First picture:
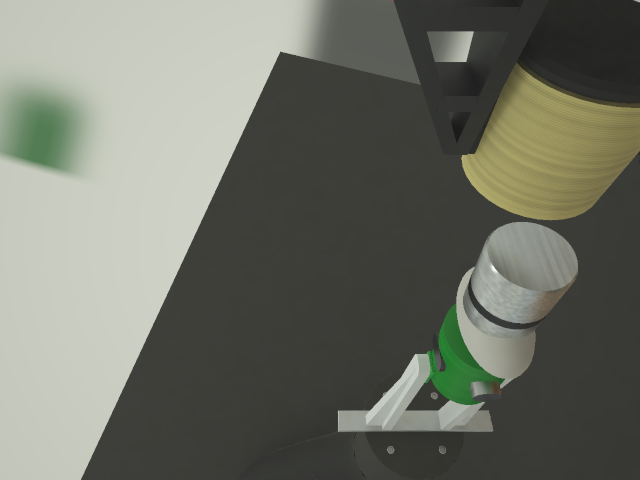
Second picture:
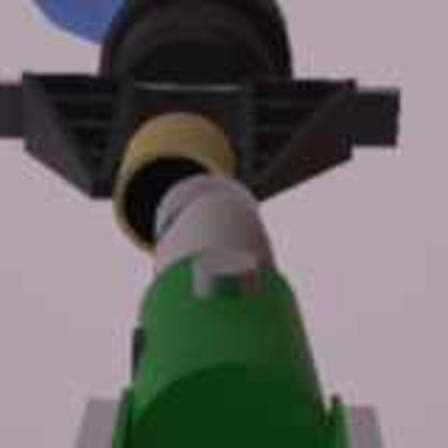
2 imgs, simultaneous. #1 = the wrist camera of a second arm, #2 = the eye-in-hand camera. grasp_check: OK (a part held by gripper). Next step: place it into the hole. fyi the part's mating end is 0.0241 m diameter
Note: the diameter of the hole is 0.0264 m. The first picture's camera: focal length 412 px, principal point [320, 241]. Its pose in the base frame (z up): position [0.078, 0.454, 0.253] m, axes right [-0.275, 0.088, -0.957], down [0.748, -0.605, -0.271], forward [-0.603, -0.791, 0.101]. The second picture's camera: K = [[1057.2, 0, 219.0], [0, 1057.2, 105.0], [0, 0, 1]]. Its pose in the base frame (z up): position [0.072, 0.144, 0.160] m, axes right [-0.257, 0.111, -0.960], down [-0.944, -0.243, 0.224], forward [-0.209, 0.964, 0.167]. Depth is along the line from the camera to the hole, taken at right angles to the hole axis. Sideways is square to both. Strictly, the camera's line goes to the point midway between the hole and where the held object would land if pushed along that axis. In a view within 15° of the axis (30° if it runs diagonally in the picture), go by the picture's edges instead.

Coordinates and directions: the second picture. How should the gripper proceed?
Tilt the part's rear end 4° to the left and 3° further from the camera, pivoting on its tip. Move the part 8.9 mm to the left and 7.6 mm further from the camera. Then push it straight in.
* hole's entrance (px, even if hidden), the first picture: [529, 167]
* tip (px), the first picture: [531, 254]
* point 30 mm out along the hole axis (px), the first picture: [486, 241]
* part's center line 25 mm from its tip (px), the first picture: [505, 299]
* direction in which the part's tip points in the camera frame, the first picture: [-0.07, -0.60, -0.80]
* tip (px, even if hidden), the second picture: [208, 223]
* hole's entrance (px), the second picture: [173, 204]
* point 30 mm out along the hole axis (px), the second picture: [165, 255]
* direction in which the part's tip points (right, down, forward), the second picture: [-0.05, -0.26, 0.96]
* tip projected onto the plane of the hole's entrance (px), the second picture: [212, 180]
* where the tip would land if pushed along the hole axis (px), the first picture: [582, 188]
